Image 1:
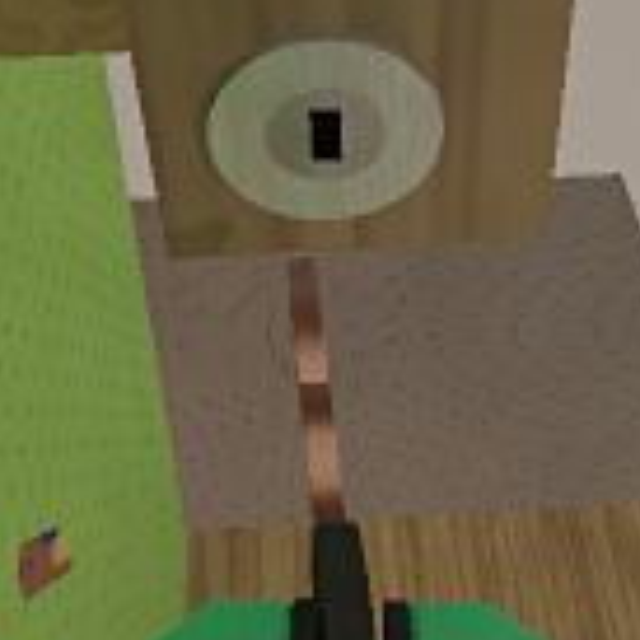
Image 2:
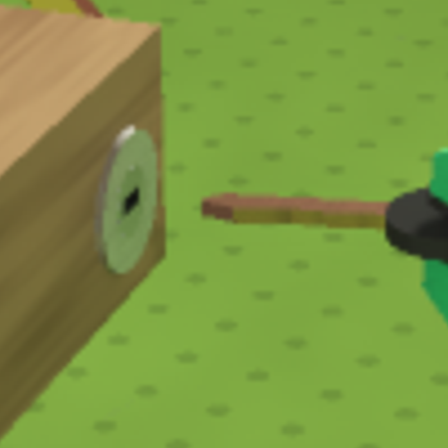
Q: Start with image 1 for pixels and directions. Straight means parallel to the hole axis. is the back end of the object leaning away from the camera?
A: yes
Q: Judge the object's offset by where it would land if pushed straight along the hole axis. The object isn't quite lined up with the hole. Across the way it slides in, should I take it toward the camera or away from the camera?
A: toward
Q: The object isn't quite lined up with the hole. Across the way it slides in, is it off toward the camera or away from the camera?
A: away
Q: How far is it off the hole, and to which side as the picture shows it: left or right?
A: 3 mm to the left
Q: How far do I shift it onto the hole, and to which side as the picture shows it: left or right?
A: 3 mm to the right
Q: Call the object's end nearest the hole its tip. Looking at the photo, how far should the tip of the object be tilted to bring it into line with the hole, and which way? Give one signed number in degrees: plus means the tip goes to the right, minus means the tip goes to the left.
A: 3°
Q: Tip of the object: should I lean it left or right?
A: Right.
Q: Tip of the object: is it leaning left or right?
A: Left.
